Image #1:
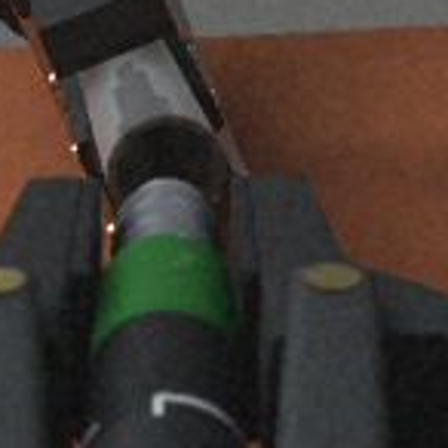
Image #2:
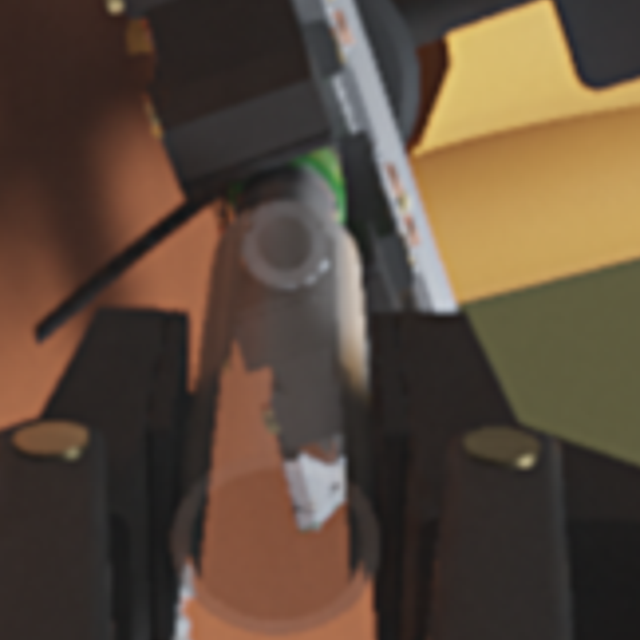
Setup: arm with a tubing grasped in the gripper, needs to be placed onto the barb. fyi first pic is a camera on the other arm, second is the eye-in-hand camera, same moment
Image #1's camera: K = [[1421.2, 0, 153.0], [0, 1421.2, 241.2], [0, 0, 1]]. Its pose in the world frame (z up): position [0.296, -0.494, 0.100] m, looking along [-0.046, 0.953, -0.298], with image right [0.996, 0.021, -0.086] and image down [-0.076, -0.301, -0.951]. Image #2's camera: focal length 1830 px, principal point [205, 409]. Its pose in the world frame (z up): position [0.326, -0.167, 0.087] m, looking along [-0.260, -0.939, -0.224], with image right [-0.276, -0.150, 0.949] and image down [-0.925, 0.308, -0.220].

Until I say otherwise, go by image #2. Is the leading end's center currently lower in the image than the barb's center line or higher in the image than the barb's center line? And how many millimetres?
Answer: 0.0 mm
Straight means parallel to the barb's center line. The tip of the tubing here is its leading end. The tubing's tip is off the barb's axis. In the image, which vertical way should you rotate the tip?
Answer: Down
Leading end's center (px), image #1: [166, 173]
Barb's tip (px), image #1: [166, 217]
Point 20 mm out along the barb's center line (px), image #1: [167, 152]
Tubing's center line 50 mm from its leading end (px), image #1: [125, 69]
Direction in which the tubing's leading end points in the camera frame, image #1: [0.11, 0.35, -0.93]
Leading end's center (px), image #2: [284, 271]
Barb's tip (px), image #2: [285, 243]
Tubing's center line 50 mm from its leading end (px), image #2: [276, 515]
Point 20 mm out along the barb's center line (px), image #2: [283, 286]
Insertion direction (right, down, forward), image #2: [0.05, -0.28, 0.96]
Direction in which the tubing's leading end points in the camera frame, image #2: [0.05, -0.41, 0.91]
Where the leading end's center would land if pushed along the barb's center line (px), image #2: [285, 243]
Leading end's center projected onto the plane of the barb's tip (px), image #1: [166, 217]
